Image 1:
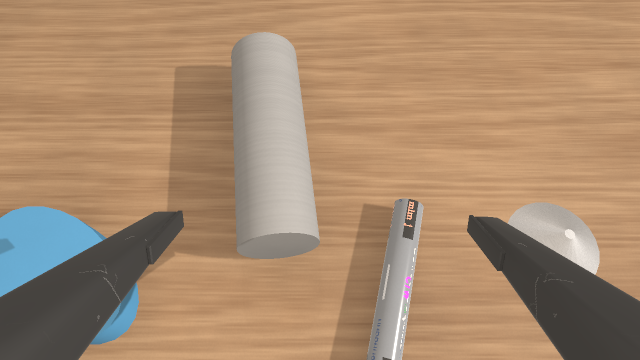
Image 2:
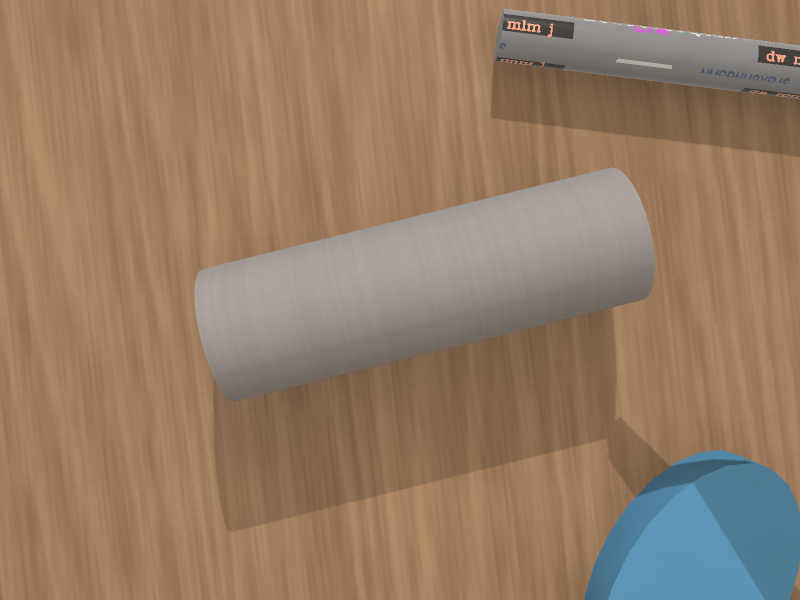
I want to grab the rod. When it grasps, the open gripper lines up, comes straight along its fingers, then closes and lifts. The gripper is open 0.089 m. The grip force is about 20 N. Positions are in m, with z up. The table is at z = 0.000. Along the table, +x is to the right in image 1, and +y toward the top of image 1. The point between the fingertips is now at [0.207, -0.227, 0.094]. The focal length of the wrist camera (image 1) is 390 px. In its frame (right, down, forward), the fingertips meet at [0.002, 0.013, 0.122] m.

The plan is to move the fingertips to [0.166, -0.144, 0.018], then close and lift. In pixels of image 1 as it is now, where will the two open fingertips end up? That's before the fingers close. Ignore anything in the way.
[175, 131] and [327, 133]

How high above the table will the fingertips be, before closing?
0.018 m

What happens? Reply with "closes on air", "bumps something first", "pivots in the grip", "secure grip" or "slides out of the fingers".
secure grip

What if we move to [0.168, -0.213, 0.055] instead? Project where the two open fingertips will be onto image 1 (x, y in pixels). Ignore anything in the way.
[125, 220] and [336, 224]
